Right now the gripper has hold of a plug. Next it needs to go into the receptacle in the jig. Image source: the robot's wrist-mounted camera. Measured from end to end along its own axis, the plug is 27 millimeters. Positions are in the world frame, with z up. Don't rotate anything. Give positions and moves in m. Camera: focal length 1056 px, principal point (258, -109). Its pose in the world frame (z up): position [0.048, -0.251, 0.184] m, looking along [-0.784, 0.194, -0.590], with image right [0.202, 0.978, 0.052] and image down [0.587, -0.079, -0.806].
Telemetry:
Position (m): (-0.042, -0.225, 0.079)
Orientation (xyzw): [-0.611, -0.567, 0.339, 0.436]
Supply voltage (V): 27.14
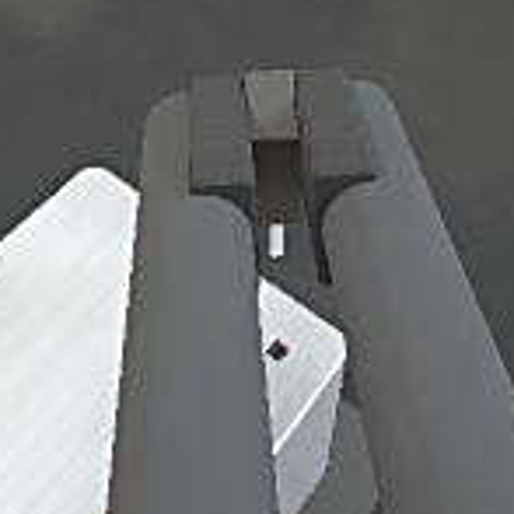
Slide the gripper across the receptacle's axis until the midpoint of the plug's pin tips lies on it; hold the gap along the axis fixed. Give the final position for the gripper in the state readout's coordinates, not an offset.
(-0.030, -0.228, 0.079)
